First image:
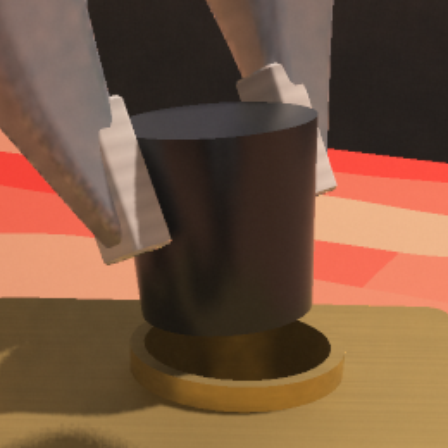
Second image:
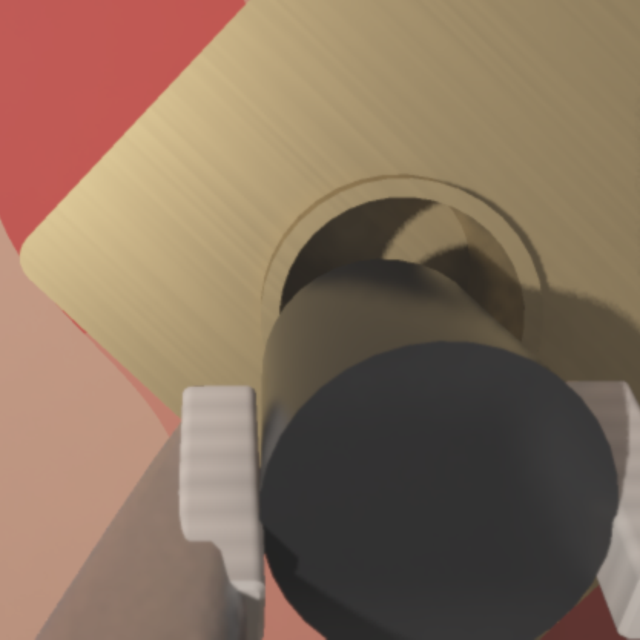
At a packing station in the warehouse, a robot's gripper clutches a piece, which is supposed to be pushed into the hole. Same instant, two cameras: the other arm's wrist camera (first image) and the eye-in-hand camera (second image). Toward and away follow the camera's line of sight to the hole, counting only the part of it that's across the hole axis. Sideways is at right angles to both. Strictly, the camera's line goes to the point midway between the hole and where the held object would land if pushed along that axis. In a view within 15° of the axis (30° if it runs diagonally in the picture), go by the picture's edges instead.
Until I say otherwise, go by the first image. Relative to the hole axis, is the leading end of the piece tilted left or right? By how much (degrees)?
Right, 6°
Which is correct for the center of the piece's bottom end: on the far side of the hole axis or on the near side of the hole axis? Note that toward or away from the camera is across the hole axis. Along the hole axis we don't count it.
Far side
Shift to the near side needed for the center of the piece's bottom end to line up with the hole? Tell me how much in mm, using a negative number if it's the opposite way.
+6
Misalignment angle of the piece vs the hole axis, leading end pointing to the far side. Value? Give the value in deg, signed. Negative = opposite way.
-1
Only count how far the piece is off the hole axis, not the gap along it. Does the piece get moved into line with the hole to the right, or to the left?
right
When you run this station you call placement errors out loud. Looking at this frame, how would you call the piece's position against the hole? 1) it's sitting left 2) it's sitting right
1
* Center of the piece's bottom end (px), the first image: (227, 305)
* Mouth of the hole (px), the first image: (237, 342)
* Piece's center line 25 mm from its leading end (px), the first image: (217, 150)
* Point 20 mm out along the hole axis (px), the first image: (243, 219)
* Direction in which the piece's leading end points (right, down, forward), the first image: [0.07, 0.91, 0.41]
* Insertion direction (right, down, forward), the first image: [-0.03, 0.90, 0.44]
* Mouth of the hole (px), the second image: (401, 317)
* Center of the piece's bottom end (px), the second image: (379, 371)
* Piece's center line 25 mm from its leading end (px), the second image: (426, 483)
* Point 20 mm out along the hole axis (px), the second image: (430, 370)
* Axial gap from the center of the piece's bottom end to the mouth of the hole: 4 mm
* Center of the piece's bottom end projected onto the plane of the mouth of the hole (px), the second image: (375, 361)
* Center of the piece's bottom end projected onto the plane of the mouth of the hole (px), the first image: (226, 328)
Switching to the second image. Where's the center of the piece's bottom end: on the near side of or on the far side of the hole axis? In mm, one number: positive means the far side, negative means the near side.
+4
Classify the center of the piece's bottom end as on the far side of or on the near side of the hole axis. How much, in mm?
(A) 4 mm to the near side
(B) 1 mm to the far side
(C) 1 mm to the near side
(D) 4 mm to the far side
D
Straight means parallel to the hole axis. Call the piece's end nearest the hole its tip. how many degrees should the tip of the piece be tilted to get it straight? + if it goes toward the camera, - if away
-6°
